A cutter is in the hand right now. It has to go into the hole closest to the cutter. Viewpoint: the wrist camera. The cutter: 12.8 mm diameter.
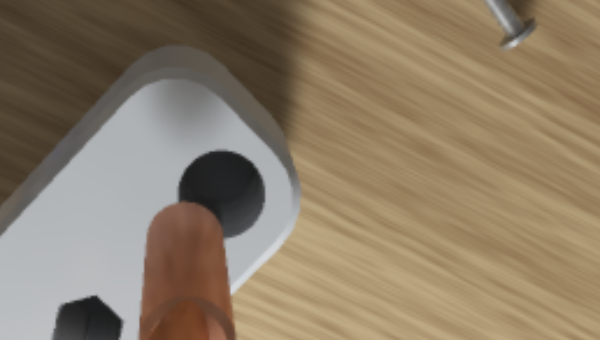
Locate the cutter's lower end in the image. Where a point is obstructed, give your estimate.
x=185, y=238

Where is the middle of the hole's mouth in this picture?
x=221, y=195

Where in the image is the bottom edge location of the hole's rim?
x=221, y=238

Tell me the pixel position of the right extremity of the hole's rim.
x=265, y=195

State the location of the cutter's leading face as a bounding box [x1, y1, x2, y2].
[154, 208, 215, 269]

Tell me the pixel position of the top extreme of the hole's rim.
x=221, y=150

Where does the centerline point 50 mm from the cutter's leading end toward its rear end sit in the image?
x=187, y=332

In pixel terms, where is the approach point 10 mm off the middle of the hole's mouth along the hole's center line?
x=222, y=208

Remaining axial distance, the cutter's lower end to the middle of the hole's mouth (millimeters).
Can't tell exactly when looking along the axis: about 5 to 30 mm. A side view would help.

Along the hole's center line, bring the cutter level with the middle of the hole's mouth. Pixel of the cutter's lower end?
x=185, y=225

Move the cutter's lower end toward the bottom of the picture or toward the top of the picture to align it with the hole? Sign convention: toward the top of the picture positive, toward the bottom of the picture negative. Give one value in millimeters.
5

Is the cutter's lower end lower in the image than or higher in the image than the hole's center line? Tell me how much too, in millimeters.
lower, 5 mm
